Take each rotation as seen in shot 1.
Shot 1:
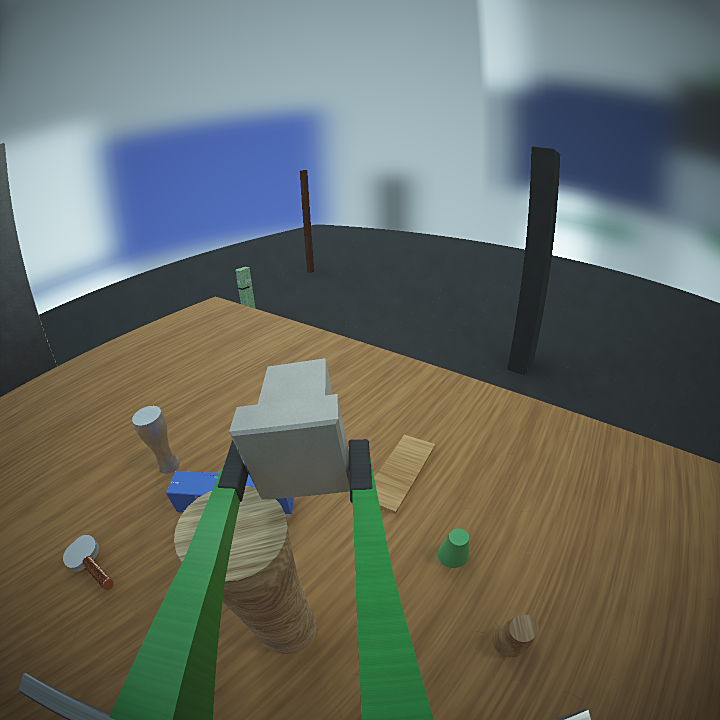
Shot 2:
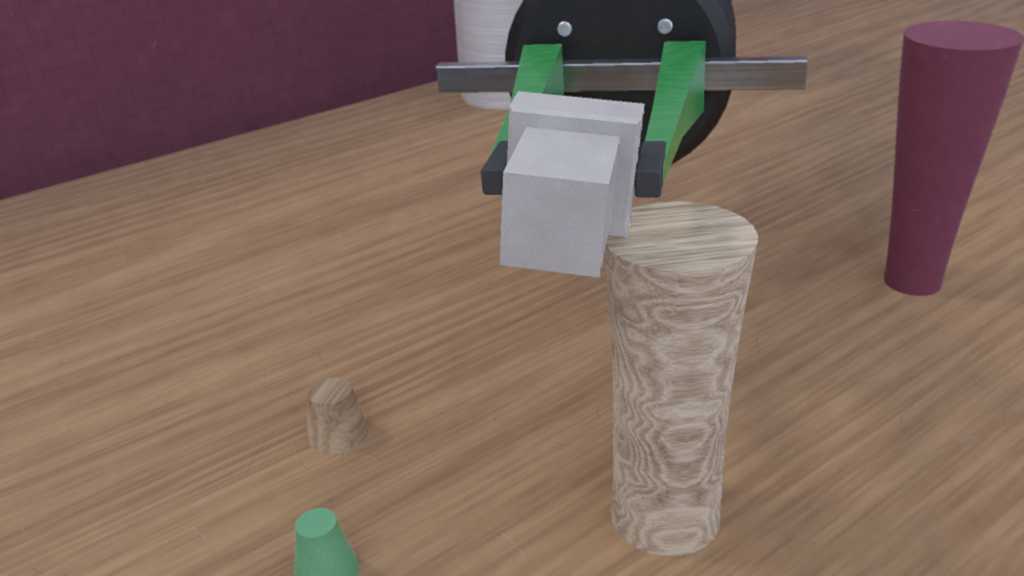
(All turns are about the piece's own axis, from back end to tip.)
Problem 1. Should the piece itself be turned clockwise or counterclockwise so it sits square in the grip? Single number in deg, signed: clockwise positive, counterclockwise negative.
7
